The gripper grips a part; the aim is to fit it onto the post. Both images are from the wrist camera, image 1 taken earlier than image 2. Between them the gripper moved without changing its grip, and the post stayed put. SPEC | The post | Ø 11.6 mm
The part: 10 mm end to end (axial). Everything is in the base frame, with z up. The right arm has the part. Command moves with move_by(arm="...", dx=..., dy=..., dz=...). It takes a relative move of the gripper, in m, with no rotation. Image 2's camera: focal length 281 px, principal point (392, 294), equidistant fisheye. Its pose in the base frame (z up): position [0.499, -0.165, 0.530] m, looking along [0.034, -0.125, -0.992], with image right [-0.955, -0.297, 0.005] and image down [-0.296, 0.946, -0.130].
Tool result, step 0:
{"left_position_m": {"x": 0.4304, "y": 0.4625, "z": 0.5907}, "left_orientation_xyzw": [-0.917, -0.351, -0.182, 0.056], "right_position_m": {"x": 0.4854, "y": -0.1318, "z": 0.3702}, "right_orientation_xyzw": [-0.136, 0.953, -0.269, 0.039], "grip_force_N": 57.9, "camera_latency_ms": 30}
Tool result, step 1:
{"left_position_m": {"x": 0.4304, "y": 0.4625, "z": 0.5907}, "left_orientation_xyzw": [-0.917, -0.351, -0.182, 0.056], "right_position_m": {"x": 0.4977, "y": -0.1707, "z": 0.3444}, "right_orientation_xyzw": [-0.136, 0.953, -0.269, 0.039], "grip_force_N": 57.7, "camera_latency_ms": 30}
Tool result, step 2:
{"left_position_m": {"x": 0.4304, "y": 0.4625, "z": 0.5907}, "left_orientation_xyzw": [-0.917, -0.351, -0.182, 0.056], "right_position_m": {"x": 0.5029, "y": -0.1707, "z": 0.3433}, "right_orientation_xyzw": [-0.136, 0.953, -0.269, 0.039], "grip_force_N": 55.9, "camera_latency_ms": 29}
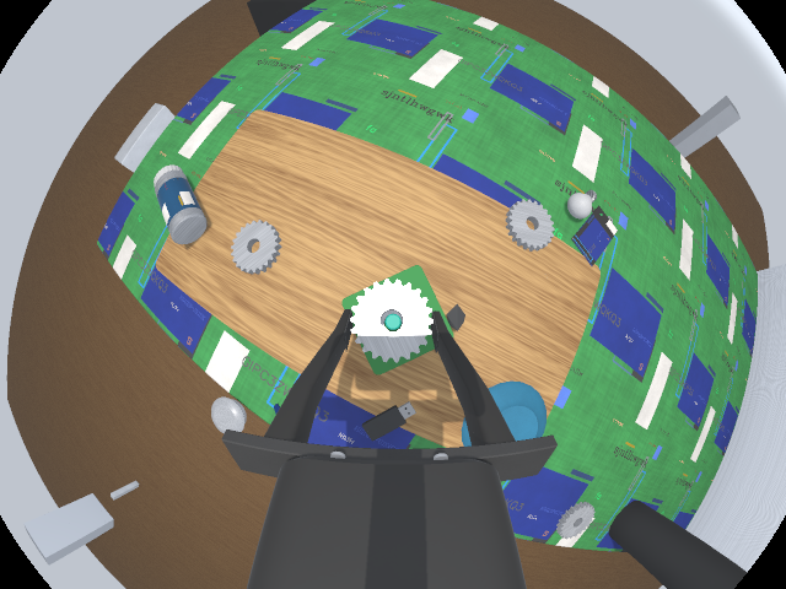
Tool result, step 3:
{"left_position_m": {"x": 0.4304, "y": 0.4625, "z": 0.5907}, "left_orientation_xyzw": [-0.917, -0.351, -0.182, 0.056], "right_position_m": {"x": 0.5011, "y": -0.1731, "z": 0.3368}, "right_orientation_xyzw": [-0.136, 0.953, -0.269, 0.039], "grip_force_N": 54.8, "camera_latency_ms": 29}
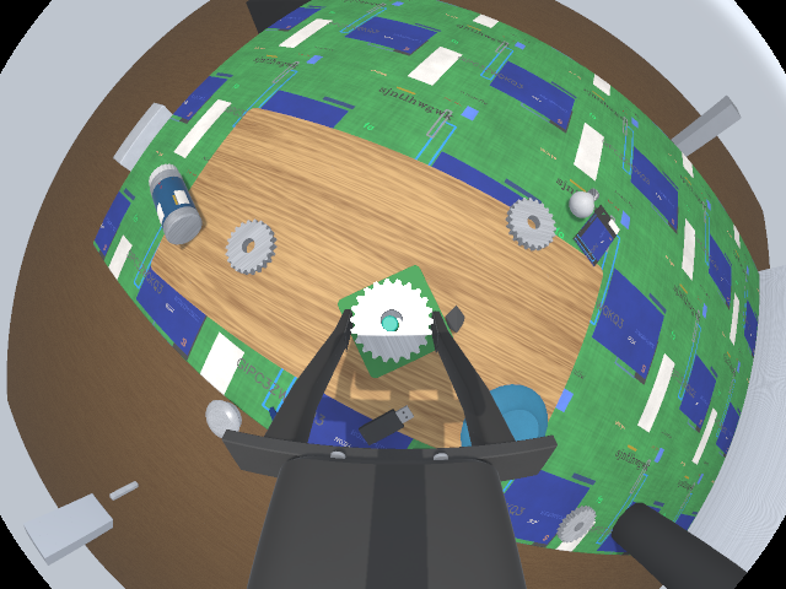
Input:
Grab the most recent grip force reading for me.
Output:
54.8 N
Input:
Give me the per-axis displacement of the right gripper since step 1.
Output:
{"x": 0.0034, "y": -0.0024, "z": -0.0076}
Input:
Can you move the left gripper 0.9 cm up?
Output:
move_by(arm="left", dx=0.0000, dy=0.0000, dz=0.0090)
